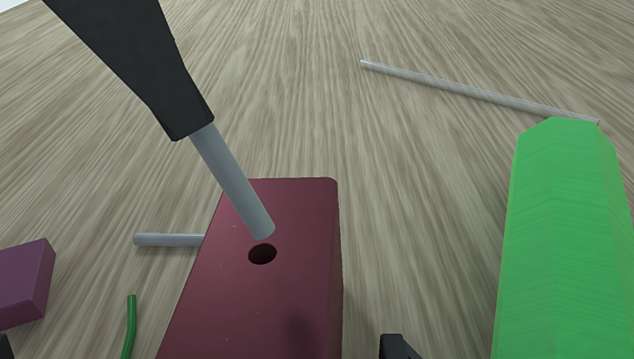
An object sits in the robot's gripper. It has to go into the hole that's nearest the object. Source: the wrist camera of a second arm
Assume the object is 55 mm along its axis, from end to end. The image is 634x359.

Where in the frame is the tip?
[264, 231]
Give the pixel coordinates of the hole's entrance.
[262, 253]
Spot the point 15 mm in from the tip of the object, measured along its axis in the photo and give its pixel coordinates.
[233, 181]
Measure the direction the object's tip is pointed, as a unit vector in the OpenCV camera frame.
[0.38, 0.77, 0.51]
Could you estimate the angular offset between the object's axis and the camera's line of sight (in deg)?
56
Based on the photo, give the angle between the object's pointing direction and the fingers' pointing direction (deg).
0
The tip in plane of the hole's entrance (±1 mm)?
no
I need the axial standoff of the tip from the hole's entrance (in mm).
12.0
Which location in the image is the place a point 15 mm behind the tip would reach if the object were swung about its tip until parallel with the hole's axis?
[253, 179]
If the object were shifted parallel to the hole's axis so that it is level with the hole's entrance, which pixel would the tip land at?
[271, 266]
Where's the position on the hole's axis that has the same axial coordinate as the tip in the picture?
[254, 218]
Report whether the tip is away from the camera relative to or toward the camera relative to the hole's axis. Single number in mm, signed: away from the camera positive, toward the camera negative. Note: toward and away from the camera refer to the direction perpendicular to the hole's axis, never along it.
-5.0
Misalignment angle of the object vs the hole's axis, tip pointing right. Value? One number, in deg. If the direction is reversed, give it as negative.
17
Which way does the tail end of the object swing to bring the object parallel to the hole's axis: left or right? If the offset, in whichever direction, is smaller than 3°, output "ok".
right
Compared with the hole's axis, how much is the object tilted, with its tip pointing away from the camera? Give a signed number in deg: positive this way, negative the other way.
-7
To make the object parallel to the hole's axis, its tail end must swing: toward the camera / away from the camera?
toward
